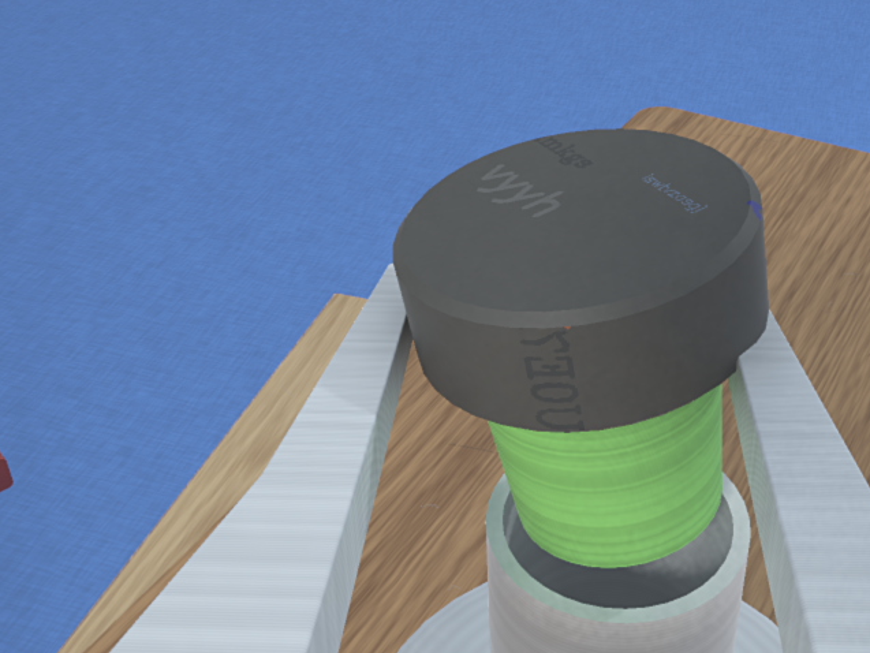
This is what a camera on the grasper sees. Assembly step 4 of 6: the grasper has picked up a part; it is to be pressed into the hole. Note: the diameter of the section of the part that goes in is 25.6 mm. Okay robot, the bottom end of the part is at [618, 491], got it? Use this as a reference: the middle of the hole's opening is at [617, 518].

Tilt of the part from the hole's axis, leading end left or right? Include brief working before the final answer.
Leading end at [618, 491]
30 mm back along its center line: [582, 267]
If it were straight, that would be at [630, 269]
The difference has a component of 48.6 px left
At about 10.16 px/mm, that's 48.6 / 10.16 = 4.8 mm
Its tail end leans asin(4.8 / 30) = 9° that way, so its leading end points right
So: Right
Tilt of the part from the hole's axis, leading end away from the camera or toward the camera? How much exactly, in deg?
Toward, 1°
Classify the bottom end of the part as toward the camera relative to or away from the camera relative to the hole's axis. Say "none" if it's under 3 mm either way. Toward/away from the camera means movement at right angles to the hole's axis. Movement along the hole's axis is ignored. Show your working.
Leading end at [618, 491], hole at [617, 518]
Gap along the axis ≈ 3.2 mm
Pushed straight in, it lands at [617, 511]
Its miss has a component of 6.8 px away from the camera
Scale that way ≈ 6.37 px/mm
Offset = 6.8 / 6.37 = 1.1 mm
So: none
